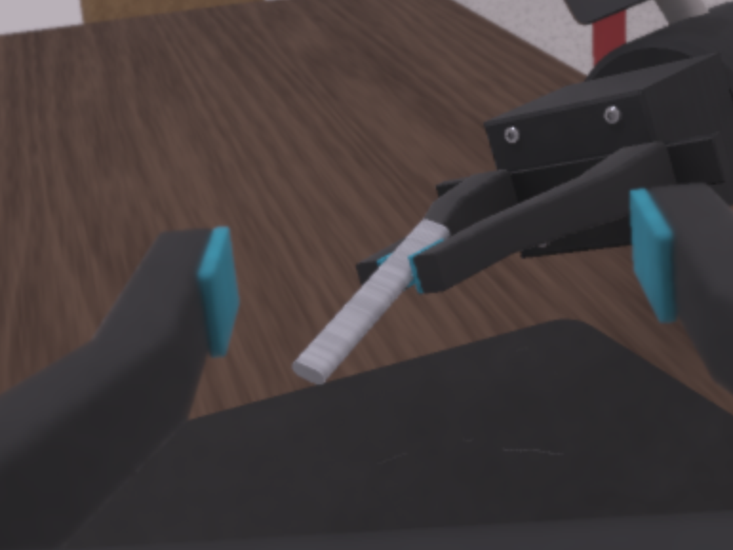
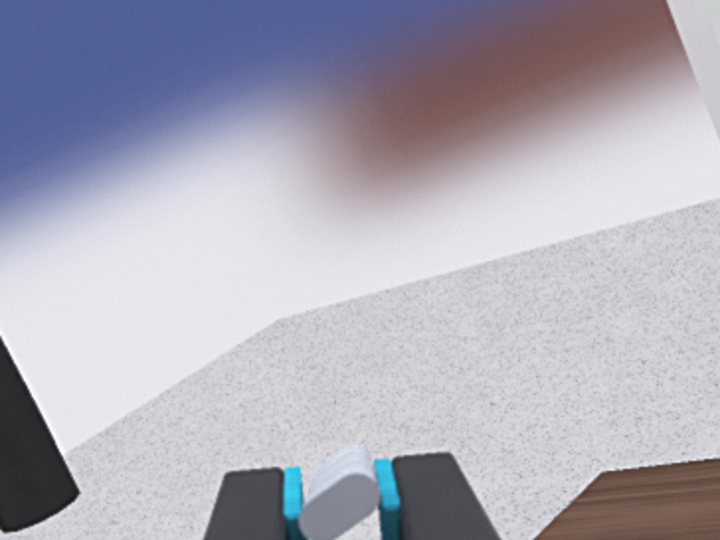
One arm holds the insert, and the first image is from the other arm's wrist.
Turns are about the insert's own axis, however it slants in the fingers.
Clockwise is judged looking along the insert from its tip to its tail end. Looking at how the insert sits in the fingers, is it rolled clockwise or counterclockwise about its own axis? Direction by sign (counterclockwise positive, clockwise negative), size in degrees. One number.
-30

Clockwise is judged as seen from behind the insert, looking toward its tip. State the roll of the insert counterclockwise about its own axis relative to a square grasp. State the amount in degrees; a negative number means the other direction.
30

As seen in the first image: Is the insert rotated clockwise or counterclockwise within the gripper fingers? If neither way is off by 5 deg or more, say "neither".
clockwise

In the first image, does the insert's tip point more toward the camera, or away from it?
toward
